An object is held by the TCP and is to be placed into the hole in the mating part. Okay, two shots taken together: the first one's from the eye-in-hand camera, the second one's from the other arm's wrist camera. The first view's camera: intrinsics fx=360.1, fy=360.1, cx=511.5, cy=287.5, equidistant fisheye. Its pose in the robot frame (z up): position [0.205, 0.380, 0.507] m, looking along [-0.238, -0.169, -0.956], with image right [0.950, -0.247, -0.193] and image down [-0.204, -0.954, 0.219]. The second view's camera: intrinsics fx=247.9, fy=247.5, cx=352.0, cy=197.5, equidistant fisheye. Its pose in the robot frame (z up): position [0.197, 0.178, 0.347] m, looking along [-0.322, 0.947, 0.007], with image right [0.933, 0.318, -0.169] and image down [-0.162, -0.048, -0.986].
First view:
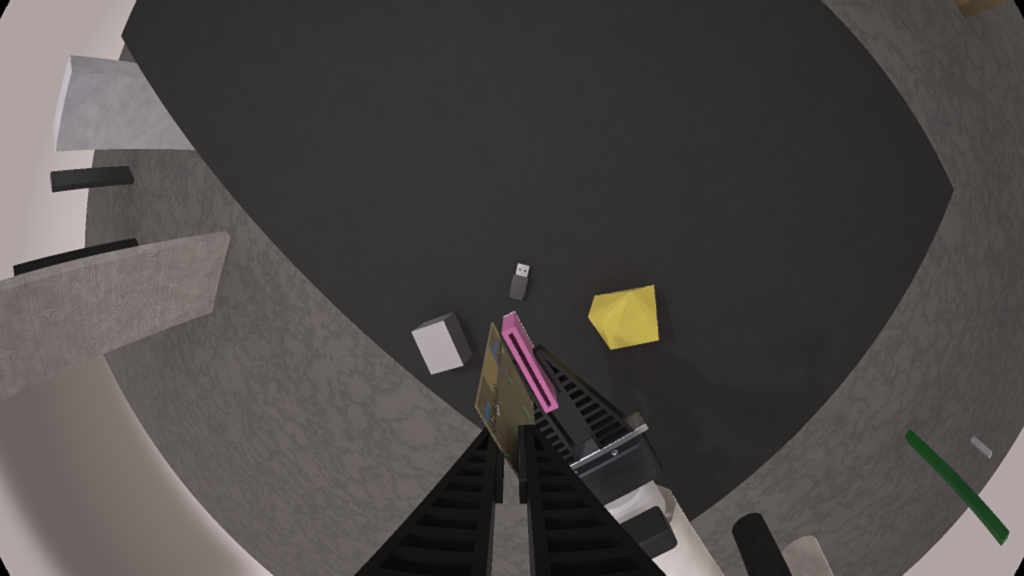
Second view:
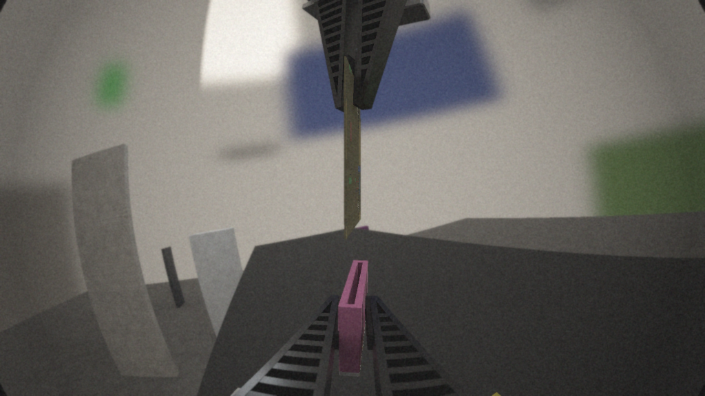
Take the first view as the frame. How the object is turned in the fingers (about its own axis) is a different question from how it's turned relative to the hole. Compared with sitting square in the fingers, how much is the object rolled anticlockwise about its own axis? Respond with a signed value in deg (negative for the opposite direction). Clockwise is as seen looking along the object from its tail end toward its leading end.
+24
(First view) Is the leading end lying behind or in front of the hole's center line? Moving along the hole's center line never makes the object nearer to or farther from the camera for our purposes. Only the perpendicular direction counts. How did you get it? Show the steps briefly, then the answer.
The first view: leading end at (513, 364), hole at (531, 372)
The second view: leading end at (354, 227), hole at (356, 278)
Let g be the gap along the axis, d the offset away from the first view's camera, and s the offset to the right in the first view
s ≈ -10.3 mm
In the first view it looks -4.9 mm out along the axis: 0.4 g + 0.91 d + 0.05 s = -4.9
In the second view it looks 28.2 mm out along the axis: 0.93 g - 0.33 d - 0.18 s = 28.2
Solving: g = 23.0 mm, d = -14.9 mm
=> in front
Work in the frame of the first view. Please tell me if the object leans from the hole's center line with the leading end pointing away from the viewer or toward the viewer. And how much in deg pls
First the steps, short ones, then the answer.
If it were straight, the object would be seen about 22° from end-on
It's seen about 24° from end-on
Its tail end leans 24 - 22 = 2° away from the viewer, so its leading end points toward the viewer
=> toward, 2°
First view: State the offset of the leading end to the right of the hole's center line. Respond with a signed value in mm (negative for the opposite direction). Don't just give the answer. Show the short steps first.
Leading end at (513, 364), hole at (531, 372)
Gap along the axis ≈ 23.2 mm
Pushed straight in, it lands at (513, 350)
Its miss has a component of 16.7 px to the left
Scale that way ≈ 1.63 px/mm
Offset = 16.7 / 1.63 = 10.2 mm
=> -10.2
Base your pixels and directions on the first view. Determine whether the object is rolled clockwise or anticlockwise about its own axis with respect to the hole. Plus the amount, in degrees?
clockwise, 3°
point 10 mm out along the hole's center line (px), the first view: (531, 378)
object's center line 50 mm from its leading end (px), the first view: (512, 413)
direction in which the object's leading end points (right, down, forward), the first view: [0.01, -0.21, 0.98]
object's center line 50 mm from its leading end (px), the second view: (353, 137)
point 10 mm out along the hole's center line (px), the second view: (356, 260)
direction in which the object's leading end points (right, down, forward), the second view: [0.00, 1.00, 0.08]
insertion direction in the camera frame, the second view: [-0.01, 1.00, 0.05]
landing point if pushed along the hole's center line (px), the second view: (353, 267)
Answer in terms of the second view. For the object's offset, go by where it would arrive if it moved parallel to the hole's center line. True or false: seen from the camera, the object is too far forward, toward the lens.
False
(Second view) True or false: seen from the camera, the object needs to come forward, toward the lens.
True
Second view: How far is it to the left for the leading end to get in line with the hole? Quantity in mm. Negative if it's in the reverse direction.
-1.8
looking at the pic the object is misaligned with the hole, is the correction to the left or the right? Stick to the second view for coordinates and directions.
to the right
